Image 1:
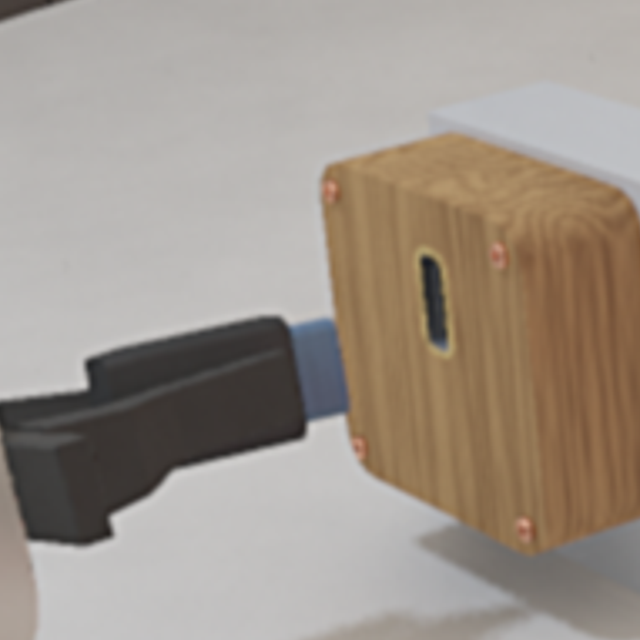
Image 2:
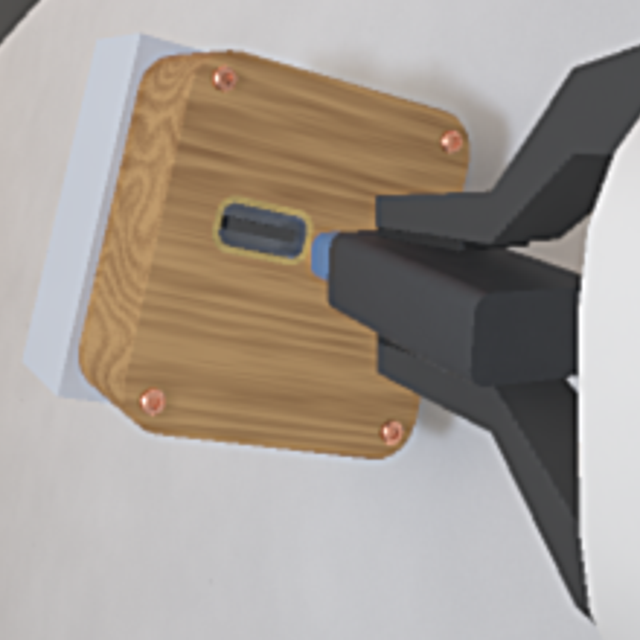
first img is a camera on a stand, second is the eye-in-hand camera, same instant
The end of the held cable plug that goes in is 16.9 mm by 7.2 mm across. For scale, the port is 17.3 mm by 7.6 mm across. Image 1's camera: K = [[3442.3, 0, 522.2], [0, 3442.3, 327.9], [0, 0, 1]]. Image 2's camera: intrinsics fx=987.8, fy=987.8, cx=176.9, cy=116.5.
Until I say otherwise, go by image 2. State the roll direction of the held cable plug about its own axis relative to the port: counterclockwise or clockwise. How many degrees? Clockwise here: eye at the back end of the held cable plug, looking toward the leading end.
Counterclockwise, 13 degrees

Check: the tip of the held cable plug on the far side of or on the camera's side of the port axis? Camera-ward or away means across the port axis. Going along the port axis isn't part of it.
Far side

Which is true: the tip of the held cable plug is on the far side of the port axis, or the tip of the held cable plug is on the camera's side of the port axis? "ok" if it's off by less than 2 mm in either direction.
Far side

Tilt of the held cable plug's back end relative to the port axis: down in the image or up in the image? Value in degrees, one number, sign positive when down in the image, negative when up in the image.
5

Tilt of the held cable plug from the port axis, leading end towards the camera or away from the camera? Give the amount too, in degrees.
Away, 1 degree

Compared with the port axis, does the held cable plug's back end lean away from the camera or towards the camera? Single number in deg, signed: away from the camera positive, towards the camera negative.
-1
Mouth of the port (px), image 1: (434, 302)
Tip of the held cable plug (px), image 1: (336, 365)
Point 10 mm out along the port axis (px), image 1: (385, 316)
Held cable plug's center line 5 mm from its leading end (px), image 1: (309, 371)
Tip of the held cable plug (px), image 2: (358, 252)
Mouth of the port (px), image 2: (263, 231)
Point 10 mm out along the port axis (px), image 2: (292, 238)
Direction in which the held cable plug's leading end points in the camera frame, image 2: [-0.35, -0.10, 0.93]
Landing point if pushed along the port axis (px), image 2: (292, 235)
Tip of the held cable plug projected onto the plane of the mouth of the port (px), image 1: (439, 334)
